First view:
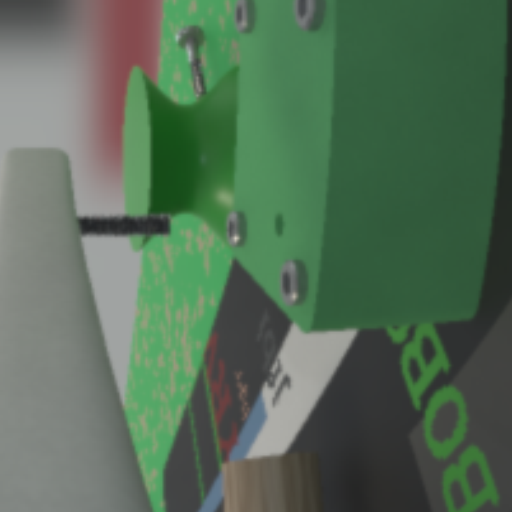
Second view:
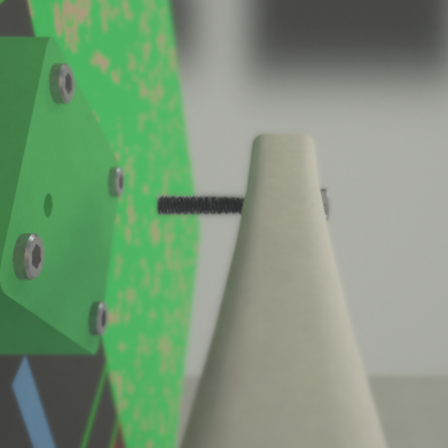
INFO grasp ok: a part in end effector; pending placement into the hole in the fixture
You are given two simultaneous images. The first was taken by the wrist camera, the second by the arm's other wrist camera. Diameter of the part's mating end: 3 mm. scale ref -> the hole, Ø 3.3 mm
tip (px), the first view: [169, 225]
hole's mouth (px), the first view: [279, 224]
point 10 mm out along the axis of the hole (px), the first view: [208, 225]
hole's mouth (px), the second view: [48, 205]
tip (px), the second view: [158, 205]
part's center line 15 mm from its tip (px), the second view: [266, 205]
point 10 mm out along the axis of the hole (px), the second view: [120, 205]
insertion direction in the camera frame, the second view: [-1.00, 0.00, 0.00]
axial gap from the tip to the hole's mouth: 15.3 mm
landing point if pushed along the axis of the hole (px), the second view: [48, 205]
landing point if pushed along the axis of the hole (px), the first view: [279, 223]

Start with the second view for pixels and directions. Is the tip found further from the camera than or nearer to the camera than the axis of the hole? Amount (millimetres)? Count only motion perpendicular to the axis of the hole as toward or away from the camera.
0.1 mm further
